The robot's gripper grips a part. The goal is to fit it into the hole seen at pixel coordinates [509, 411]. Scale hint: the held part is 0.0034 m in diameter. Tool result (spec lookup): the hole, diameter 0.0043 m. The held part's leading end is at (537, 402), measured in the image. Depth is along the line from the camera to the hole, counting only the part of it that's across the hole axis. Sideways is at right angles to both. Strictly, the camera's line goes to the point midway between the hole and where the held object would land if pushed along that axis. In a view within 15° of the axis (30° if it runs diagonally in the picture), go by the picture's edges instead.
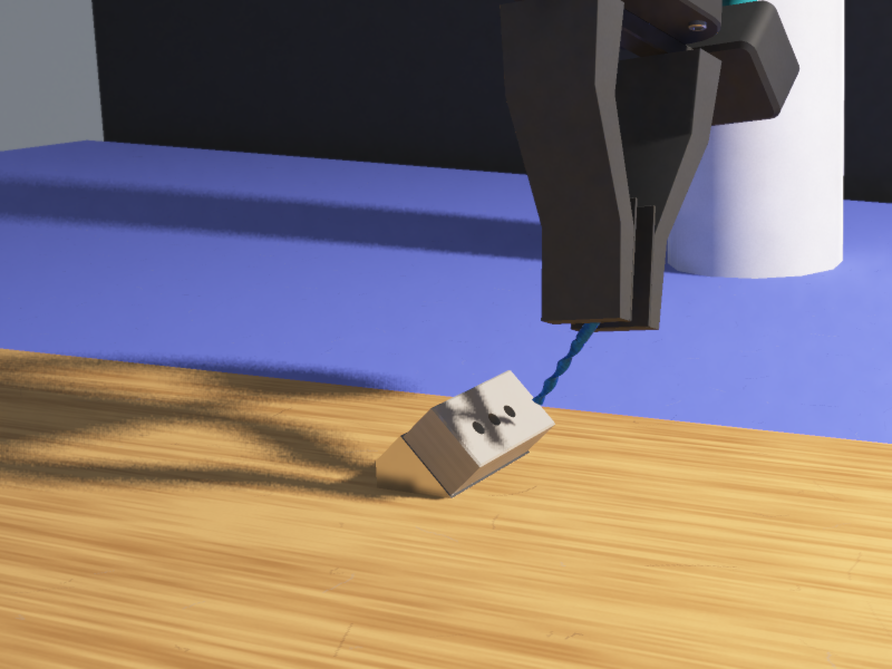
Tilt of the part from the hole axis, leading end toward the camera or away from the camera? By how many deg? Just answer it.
Away, 11.4°
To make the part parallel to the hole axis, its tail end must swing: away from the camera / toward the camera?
Away
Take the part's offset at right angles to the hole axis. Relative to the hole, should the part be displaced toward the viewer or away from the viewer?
Away from the viewer
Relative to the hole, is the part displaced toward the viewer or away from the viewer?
Toward the viewer
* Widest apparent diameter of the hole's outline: 15 px
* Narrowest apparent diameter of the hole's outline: 8 px
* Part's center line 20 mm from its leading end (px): (568, 356)
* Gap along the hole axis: 9.5 mm
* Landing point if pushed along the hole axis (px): (516, 422)
